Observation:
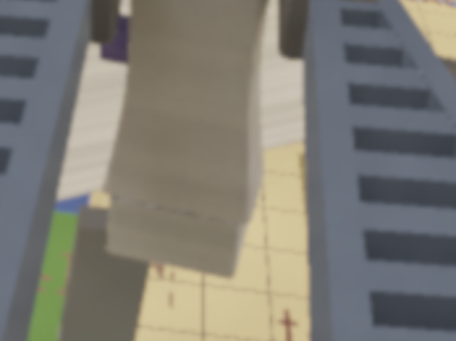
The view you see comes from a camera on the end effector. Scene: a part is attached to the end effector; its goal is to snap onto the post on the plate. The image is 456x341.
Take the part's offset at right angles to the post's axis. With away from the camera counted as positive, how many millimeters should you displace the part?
3.9 mm
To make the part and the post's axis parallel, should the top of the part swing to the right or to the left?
Right
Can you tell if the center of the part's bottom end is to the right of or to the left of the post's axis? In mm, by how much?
Right, 7.1 mm
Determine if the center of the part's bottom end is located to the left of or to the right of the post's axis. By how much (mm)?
Right, 7.1 mm
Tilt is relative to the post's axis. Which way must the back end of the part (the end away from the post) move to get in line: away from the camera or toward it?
Away from the camera
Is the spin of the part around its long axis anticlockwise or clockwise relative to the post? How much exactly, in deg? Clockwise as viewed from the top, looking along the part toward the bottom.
Clockwise, 16.2 degrees
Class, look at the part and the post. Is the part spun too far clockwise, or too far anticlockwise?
clockwise
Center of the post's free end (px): [117, 219]
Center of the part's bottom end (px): [179, 236]
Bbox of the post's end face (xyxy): [78, 204, 156, 234]
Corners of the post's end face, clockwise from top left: [79, 204], [155, 211], [156, 234], [78, 228]
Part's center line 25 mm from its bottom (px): [196, 52]
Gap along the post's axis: 2.4 mm
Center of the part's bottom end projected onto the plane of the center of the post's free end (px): [176, 253]
